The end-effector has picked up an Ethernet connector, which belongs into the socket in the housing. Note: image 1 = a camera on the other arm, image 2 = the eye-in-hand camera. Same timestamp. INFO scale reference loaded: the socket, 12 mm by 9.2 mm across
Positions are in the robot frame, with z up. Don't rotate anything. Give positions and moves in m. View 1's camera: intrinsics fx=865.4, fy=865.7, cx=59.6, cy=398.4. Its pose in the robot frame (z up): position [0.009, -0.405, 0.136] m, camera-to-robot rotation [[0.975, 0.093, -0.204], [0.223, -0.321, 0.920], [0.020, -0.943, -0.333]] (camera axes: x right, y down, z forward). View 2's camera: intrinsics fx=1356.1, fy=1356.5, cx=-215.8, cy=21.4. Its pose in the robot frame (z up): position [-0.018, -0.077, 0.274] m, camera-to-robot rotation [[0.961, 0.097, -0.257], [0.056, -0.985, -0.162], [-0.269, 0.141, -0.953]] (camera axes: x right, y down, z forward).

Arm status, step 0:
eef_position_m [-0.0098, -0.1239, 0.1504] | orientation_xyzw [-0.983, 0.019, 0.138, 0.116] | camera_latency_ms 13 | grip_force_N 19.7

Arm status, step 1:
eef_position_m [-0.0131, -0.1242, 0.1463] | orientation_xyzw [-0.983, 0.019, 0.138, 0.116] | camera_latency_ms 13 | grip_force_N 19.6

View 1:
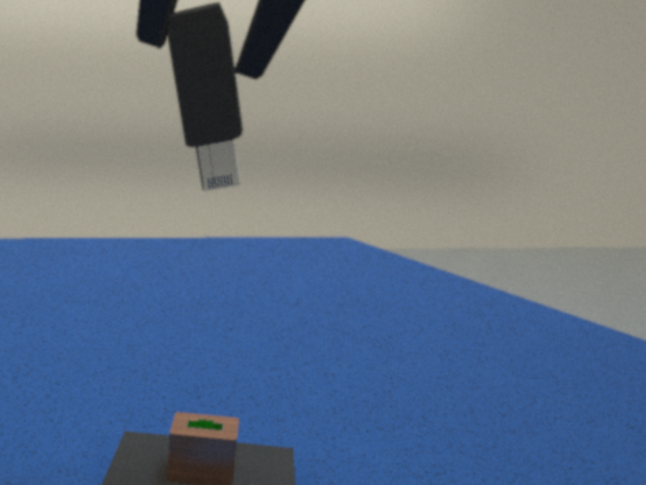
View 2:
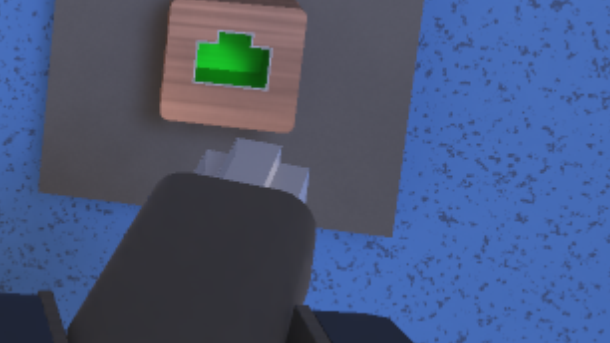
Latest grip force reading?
19.6 N

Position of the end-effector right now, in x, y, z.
[-0.0131, -0.1242, 0.1463]
